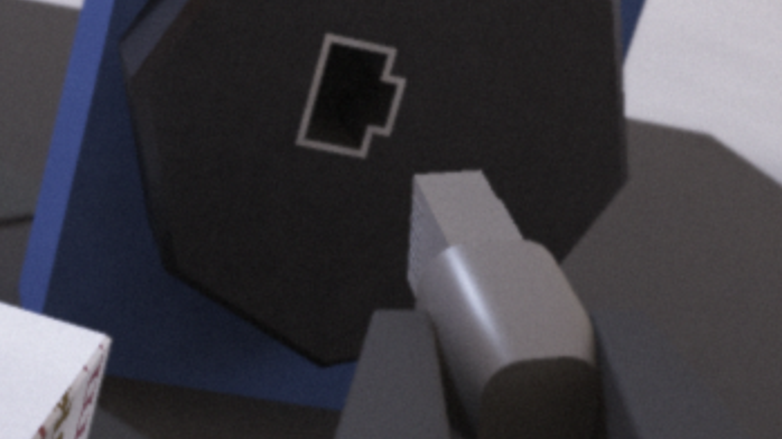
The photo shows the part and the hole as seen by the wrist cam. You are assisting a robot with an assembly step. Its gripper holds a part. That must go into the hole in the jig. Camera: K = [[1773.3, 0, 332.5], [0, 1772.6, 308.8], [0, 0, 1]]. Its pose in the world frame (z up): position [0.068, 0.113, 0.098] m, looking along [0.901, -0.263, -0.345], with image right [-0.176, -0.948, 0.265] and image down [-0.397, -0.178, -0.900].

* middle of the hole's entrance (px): (345, 96)
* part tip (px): (443, 224)
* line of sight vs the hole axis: 22 degrees
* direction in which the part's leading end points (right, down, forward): [-0.19, -0.53, 0.83]
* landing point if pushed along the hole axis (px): (346, 95)
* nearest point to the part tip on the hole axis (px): (442, 225)
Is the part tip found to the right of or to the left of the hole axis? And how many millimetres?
0 mm
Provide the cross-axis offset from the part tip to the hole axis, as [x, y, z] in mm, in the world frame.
[0.0, 0.1, -0.1]
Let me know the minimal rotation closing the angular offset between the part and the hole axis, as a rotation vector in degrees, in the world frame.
[0, 8, -1]
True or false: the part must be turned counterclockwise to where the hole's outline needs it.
False
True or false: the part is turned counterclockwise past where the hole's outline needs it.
True
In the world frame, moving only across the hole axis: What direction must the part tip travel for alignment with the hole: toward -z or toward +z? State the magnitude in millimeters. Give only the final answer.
0 mm
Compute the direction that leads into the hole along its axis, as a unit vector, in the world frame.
[1.00, 0.04, 0.00]
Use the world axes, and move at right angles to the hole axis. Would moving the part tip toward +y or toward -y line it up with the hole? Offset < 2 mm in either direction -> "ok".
ok
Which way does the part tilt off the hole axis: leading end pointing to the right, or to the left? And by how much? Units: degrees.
1 degree right
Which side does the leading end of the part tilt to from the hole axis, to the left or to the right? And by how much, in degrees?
1 degree right
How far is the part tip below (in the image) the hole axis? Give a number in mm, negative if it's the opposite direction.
0
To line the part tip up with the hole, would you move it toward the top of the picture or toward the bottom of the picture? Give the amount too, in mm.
0 mm
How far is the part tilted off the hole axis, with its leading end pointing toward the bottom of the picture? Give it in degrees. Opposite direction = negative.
-8
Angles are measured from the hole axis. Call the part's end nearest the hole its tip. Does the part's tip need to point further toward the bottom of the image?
Yes
